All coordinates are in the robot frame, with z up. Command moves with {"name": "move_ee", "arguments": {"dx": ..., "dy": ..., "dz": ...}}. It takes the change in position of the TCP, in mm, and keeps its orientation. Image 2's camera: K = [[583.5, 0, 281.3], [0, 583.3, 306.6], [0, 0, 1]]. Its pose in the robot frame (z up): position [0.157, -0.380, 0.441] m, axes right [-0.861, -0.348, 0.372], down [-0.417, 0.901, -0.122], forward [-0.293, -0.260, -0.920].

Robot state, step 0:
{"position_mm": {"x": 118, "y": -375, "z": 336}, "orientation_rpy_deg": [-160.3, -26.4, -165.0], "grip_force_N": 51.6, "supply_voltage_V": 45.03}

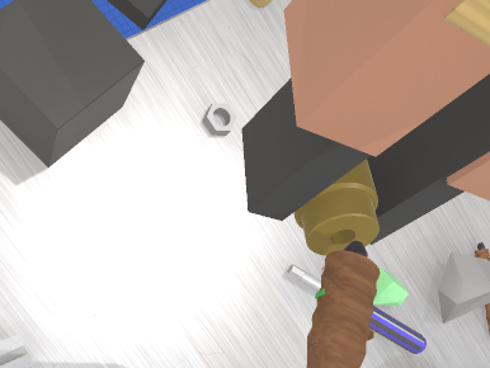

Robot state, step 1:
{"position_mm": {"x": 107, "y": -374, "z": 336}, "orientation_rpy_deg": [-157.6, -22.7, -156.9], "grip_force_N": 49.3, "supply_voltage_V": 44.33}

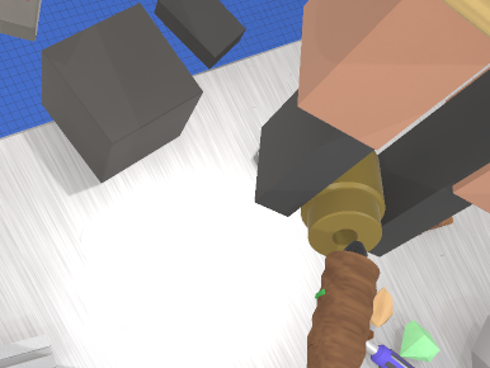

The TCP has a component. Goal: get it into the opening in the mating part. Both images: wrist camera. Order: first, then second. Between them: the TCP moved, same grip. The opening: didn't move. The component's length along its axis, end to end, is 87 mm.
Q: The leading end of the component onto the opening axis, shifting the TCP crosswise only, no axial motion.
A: {"name": "move_ee", "arguments": {"dx": 1, "dy": 1, "dz": -2}}
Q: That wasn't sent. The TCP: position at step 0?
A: {"x": 118, "y": -375, "z": 336}
